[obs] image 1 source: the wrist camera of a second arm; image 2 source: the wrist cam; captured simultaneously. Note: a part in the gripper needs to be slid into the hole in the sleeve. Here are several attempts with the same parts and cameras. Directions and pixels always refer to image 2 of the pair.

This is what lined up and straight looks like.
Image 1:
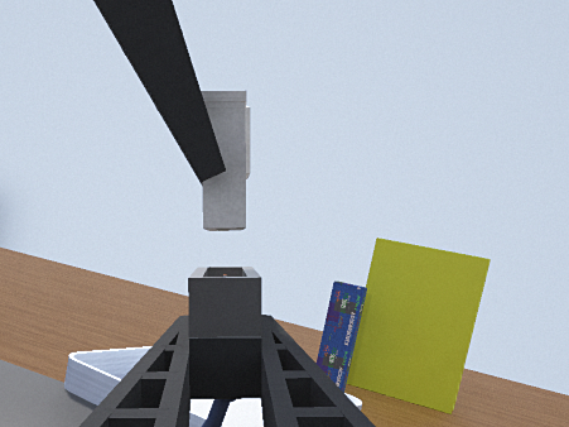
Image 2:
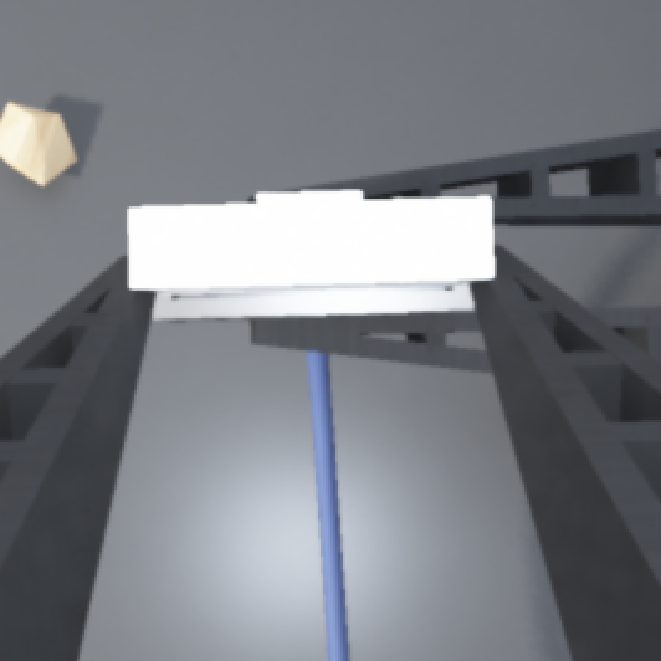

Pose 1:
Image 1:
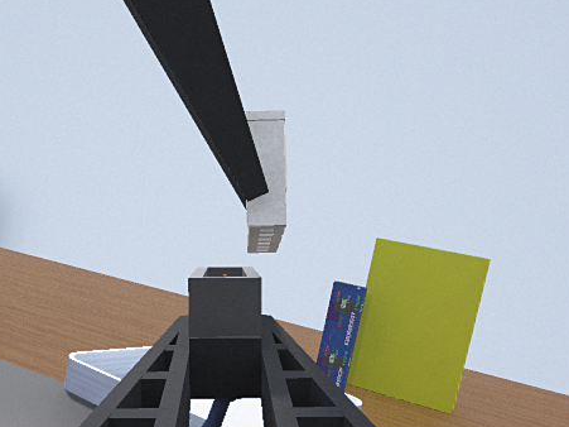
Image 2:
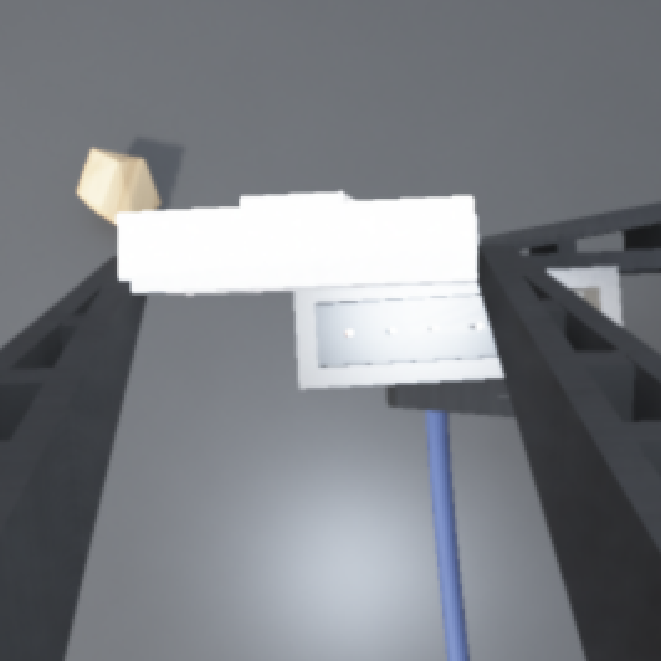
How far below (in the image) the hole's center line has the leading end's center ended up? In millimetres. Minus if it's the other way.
-9
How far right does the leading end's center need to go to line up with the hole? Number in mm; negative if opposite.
18
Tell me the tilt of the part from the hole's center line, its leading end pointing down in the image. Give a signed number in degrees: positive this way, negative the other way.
-1
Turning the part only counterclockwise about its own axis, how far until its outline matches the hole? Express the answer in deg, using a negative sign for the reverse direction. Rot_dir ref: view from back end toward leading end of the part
1

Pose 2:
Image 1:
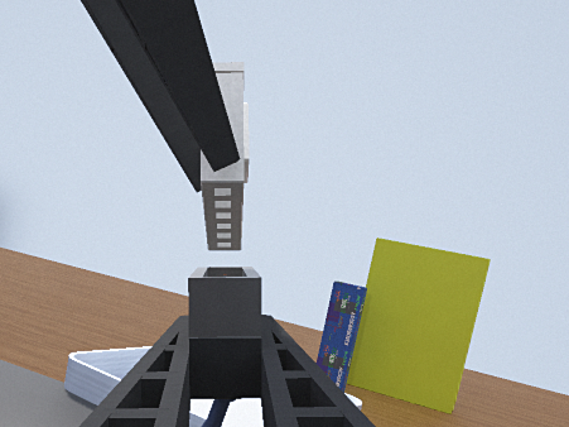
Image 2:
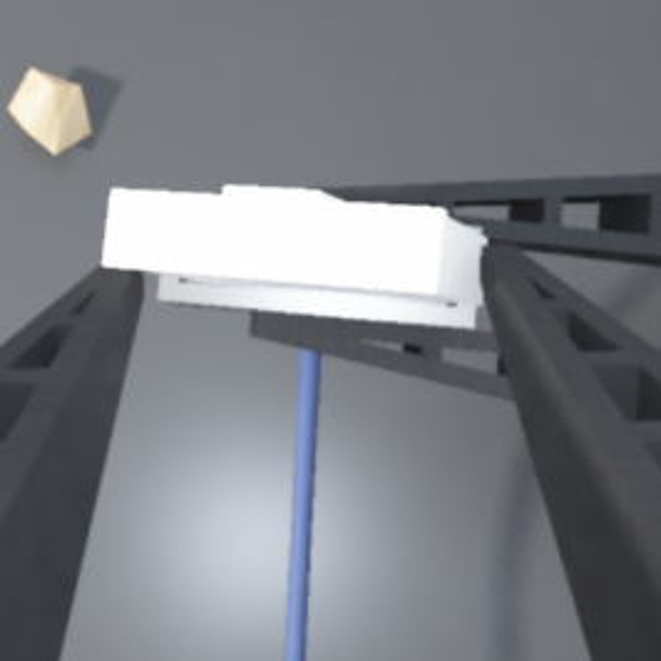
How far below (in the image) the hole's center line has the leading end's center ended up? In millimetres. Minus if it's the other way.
0
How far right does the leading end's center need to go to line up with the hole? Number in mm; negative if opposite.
-2
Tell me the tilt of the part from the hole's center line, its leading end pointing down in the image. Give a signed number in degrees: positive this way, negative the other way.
2
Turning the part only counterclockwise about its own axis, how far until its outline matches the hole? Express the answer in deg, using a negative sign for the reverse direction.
1
